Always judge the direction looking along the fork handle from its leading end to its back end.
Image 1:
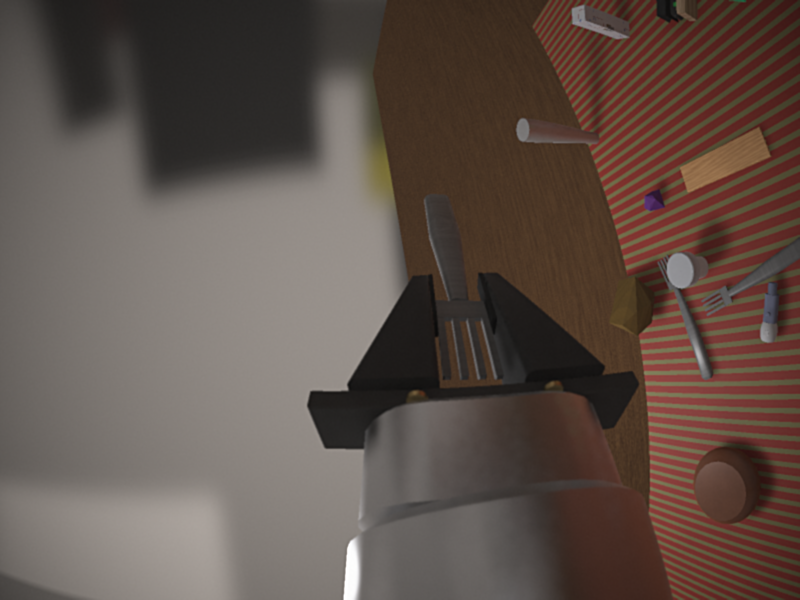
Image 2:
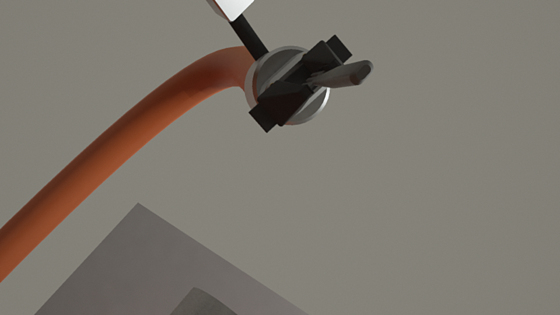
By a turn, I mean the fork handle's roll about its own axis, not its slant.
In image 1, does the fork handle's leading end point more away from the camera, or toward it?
Away
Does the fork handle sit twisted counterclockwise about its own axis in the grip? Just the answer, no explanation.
Yes
